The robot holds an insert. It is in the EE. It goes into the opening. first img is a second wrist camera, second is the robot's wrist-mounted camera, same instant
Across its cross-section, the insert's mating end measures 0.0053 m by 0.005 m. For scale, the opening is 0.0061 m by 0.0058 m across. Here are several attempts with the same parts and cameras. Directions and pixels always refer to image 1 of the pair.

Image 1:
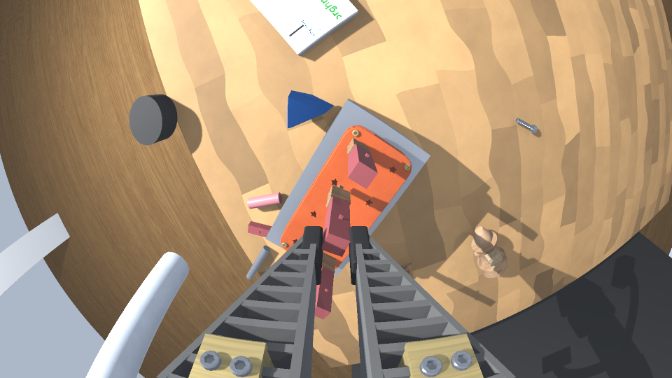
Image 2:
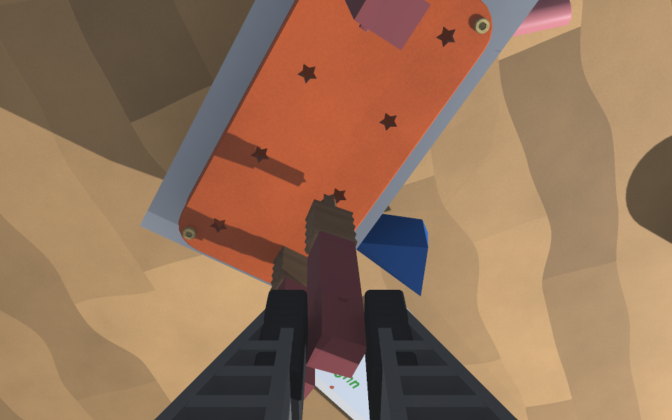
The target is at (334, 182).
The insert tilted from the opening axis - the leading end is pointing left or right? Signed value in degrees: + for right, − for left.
0

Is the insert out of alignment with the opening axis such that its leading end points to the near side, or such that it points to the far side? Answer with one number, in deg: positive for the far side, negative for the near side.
0

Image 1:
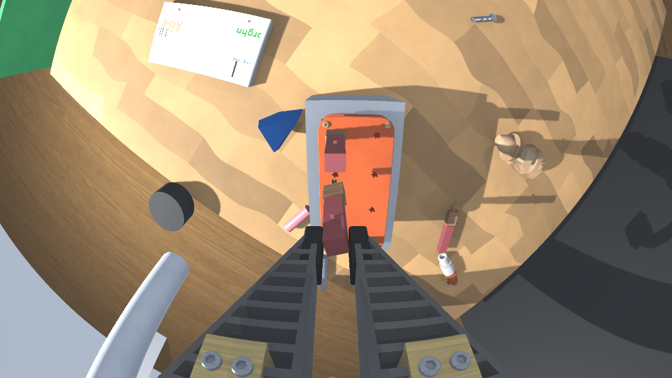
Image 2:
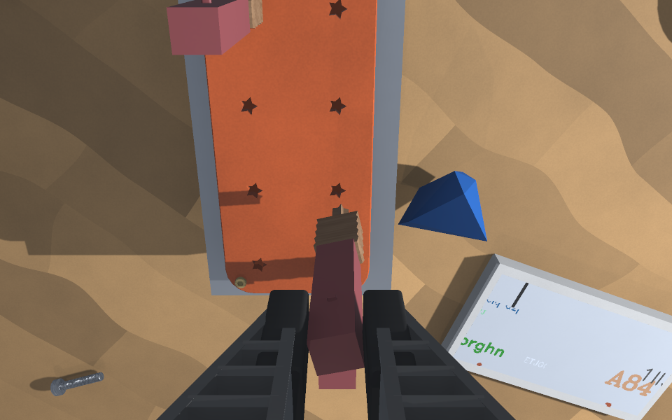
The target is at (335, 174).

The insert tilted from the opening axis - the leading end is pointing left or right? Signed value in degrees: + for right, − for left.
-1

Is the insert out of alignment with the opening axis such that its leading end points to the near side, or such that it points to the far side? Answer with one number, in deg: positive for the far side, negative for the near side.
0

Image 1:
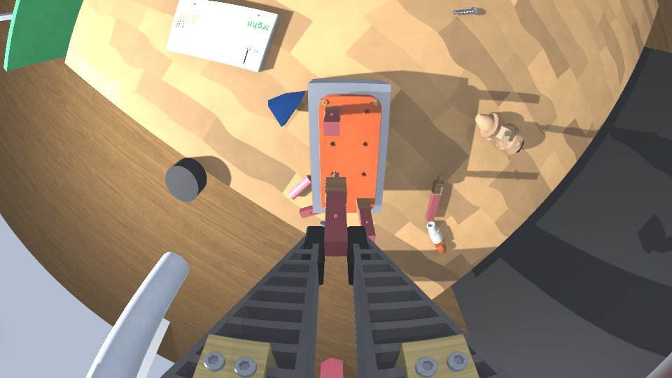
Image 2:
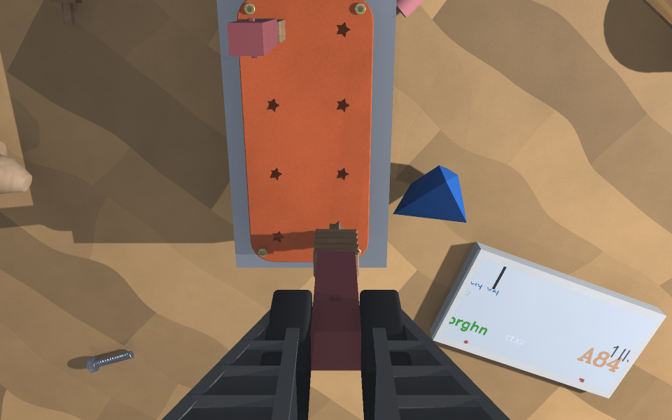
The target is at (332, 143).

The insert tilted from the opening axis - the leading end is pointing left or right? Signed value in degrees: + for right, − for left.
0

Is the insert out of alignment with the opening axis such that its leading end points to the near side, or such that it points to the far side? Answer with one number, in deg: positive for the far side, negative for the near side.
-2

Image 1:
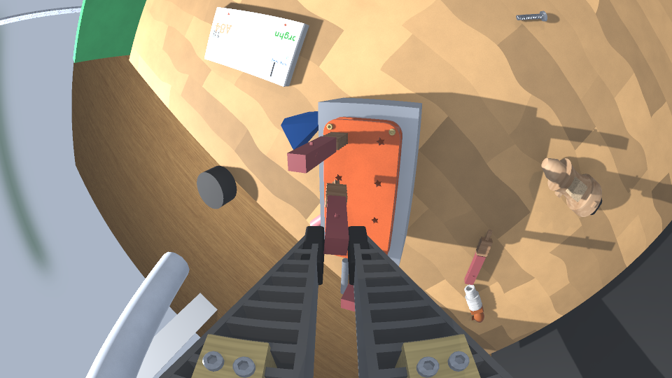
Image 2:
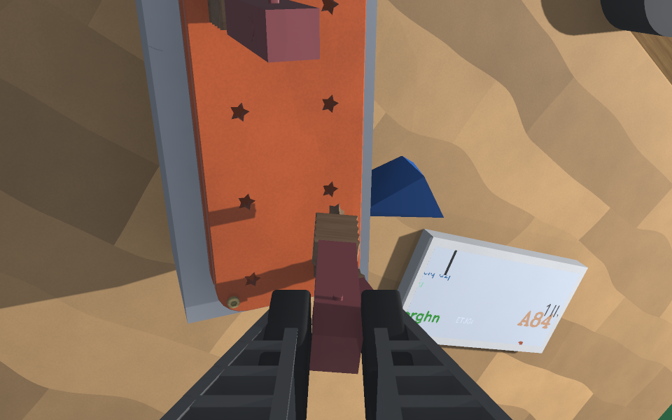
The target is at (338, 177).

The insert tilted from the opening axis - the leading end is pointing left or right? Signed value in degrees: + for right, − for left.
-21

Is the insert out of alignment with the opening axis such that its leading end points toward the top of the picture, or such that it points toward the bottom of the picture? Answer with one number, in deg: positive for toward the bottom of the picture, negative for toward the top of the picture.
-1

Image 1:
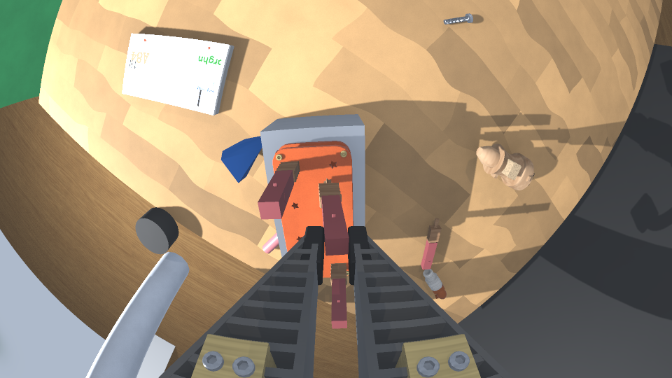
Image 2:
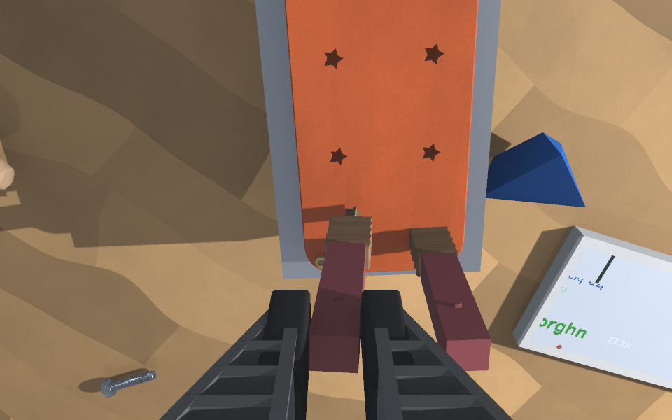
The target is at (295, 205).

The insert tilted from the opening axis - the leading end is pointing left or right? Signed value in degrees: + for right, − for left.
-5
